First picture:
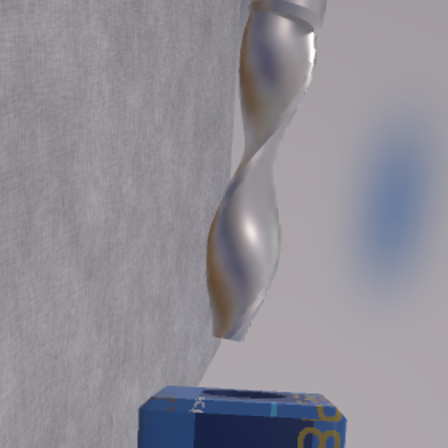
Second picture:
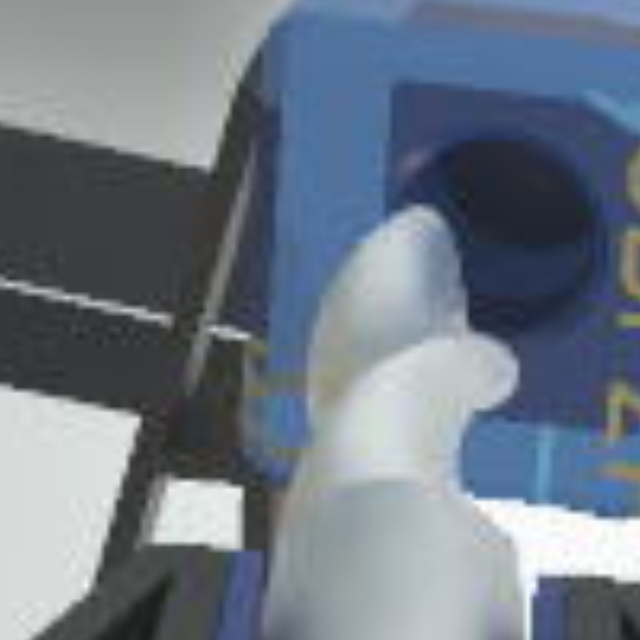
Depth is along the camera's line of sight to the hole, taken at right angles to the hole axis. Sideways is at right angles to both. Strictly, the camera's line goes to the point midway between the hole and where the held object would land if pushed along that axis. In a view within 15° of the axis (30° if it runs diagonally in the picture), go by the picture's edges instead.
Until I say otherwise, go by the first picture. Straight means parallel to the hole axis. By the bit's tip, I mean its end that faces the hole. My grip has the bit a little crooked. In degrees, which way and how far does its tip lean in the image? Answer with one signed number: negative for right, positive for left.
7°
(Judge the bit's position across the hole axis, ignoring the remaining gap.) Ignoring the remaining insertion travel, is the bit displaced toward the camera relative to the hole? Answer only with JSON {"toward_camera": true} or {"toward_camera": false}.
{"toward_camera": true}
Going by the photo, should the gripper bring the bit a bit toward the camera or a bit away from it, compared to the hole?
A bit away from the camera, 1.5 mm.
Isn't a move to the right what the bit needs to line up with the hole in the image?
Yes
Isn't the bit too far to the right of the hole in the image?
No
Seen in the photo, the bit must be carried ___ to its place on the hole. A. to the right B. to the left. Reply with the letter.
A
